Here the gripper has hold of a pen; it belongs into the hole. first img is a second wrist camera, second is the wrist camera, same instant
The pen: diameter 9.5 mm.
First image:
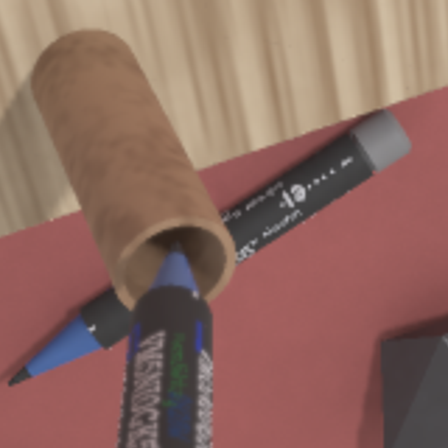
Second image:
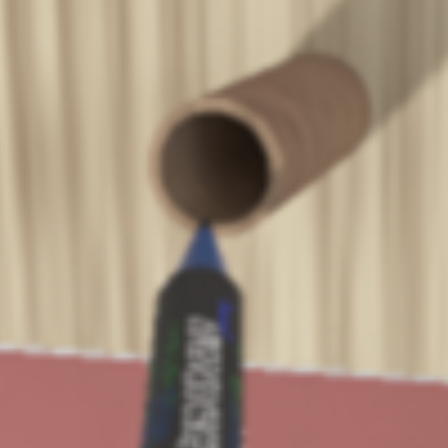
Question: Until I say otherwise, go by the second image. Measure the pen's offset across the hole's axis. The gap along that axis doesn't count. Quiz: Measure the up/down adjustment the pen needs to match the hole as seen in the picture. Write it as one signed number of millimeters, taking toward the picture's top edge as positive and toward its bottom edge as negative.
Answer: +5.7 mm
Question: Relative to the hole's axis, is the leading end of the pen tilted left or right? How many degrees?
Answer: left, 15 degrees
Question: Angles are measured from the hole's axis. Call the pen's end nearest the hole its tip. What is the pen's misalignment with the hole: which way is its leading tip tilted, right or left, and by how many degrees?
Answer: Left, 15 degrees
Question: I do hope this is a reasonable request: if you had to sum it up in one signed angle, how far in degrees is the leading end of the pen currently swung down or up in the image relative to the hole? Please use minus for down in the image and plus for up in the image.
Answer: +15°
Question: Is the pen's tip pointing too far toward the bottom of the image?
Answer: No
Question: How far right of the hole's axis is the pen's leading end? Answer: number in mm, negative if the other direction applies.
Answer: -0.5
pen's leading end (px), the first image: (176, 245)
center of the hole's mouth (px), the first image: (175, 268)
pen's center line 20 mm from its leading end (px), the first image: (171, 322)
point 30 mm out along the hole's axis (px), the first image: (250, 425)
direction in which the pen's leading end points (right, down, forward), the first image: [-0.01, -0.48, 0.88]
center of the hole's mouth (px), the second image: (214, 168)
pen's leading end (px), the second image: (205, 220)
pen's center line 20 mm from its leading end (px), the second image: (199, 306)
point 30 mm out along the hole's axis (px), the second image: (124, 221)
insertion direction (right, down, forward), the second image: [0.27, -0.23, 0.94]
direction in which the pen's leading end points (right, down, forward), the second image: [-0.01, -0.48, 0.88]
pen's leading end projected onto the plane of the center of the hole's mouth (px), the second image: (210, 216)
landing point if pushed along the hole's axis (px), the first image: (171, 234)
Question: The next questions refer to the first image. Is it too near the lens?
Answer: Yes
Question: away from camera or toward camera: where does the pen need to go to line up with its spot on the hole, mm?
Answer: away from camera, 5.5 mm
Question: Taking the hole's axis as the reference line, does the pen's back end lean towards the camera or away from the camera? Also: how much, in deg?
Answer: towards, 18 degrees
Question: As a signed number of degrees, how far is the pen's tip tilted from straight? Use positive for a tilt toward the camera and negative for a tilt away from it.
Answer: -18°
